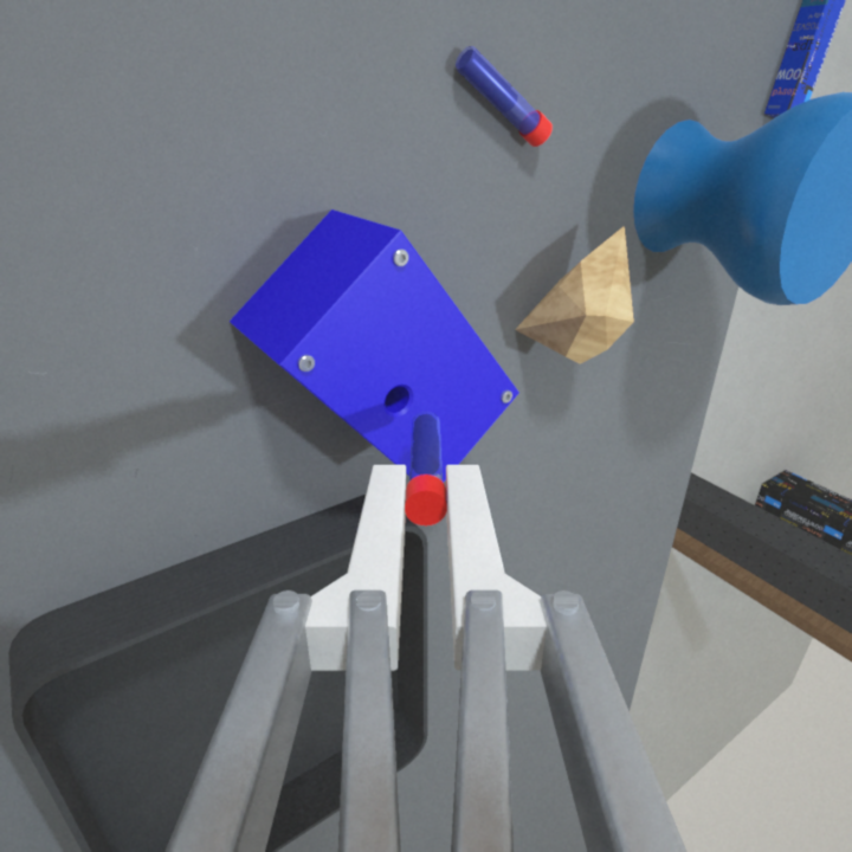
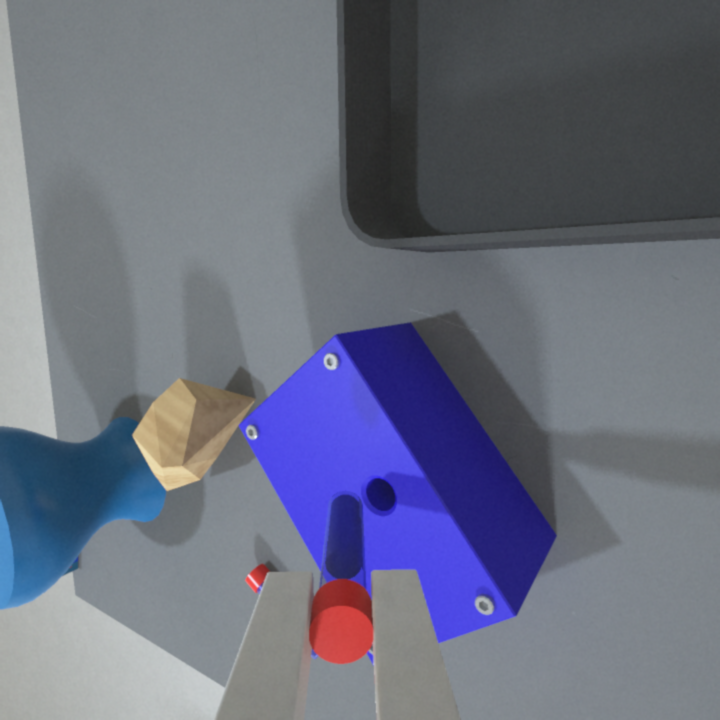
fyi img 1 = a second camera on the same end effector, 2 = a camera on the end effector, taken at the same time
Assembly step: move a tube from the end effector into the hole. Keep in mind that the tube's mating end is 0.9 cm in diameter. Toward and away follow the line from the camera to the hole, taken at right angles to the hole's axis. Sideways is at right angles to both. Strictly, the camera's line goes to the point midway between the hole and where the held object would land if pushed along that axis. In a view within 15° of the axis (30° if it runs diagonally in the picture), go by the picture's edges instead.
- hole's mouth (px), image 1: (398, 400)
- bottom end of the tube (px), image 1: (425, 422)
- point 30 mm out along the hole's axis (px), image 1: (451, 438)
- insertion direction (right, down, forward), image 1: [-0.56, -0.40, 0.73]
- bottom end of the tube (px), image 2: (345, 505)
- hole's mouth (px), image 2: (378, 495)
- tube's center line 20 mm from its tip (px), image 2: (344, 547)
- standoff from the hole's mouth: 14 mm
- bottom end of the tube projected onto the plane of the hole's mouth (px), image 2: (373, 486)
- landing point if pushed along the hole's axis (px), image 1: (403, 405)
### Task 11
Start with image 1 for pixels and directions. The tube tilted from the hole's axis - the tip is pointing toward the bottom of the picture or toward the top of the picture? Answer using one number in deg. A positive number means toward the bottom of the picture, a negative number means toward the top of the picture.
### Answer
-22
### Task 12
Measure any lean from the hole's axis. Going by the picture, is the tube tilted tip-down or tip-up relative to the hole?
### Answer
tip-up
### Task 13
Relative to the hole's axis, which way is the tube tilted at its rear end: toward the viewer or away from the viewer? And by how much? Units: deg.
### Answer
26° toward
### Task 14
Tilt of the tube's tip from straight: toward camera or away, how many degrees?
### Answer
Away, 26°
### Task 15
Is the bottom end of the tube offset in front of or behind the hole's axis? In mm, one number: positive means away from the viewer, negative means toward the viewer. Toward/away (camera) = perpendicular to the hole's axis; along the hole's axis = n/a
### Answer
3
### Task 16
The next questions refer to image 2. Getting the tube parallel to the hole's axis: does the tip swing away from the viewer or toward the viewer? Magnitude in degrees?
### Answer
27° toward
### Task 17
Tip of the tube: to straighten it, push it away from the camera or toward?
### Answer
Toward
